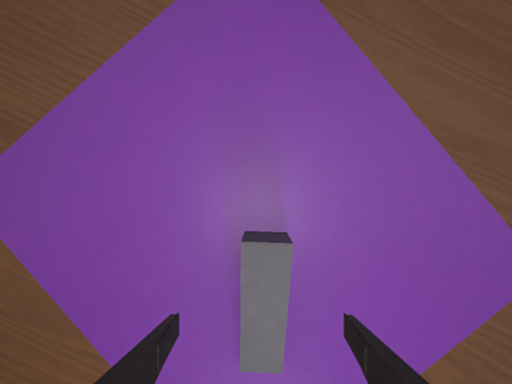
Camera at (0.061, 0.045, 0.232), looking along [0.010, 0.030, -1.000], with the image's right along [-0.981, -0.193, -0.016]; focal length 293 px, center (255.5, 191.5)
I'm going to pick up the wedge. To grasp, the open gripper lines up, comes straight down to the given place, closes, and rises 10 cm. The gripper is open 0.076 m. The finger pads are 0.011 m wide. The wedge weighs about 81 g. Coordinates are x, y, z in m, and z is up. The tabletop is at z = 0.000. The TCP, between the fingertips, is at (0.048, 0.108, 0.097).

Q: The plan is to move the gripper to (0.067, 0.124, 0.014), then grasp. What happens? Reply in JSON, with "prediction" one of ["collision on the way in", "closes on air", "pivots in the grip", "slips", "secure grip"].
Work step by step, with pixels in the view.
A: Open fingertips: (181, 286) and (282, 286)
Their height above the table: 0.014 m
Way in: a finger hits the wedge at (285, 288).
Answer: {"prediction": "collision on the way in"}
